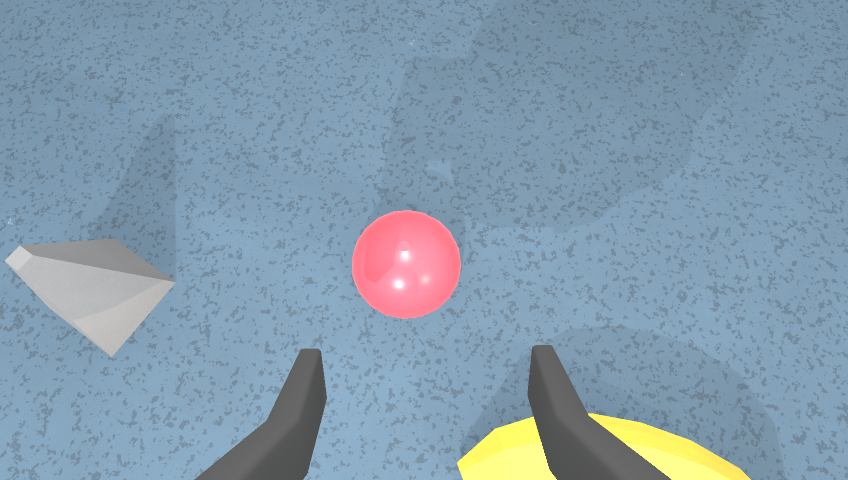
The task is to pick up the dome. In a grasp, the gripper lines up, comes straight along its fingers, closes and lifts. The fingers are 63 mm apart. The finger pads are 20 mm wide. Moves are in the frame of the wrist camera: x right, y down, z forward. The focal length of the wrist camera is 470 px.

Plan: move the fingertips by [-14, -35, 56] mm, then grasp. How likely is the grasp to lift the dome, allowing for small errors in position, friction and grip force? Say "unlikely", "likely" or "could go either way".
could go either way

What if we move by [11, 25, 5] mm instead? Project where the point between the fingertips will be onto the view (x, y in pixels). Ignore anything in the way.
[461, 449]
